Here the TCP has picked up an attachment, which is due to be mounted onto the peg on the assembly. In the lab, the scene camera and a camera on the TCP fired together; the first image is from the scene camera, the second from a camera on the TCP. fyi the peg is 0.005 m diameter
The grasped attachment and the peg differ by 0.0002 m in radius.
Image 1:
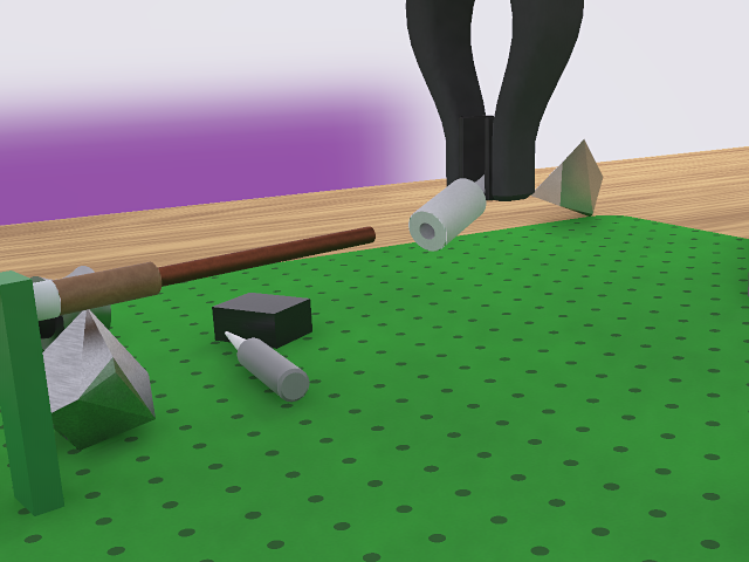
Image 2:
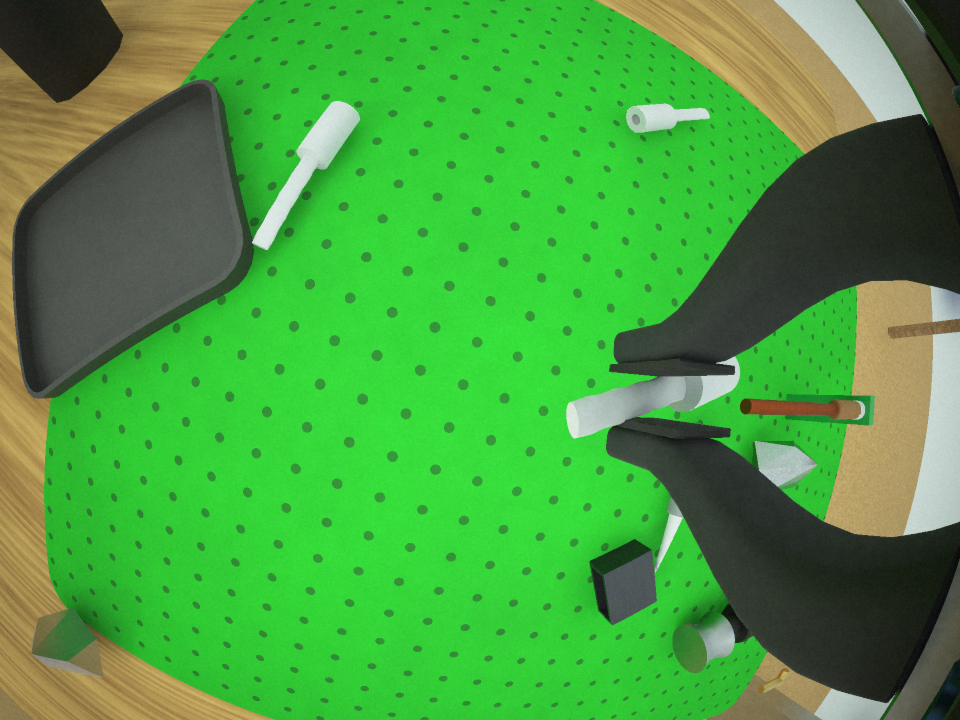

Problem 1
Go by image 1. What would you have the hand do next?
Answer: Swing the attachment's rear end 18° down in the image and 10° towards the camera, pivoting on its leading end. Move the attachment 2.4 mm up in the image and 9.7 mm away from the camera. Then slide it straight on.
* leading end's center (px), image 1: [427, 231]
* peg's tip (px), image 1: [370, 234]
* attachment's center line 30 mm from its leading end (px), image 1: [476, 190]
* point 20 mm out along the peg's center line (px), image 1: [420, 224]
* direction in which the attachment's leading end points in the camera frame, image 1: [-0.57, 0.47, -0.68]
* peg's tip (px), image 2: [745, 406]
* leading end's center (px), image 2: [720, 370]
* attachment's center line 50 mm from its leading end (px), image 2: [611, 408]
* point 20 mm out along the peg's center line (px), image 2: [704, 404]
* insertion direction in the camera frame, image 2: [0.98, 0.09, 0.19]
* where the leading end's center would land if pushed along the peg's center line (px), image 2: [747, 374]
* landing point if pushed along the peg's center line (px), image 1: [391, 238]
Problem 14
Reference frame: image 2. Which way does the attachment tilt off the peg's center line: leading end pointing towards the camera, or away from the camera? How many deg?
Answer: away, 17°
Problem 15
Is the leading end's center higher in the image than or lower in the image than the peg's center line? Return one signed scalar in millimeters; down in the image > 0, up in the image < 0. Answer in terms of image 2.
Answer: -10.0
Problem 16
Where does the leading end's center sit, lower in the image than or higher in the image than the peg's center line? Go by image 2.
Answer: higher
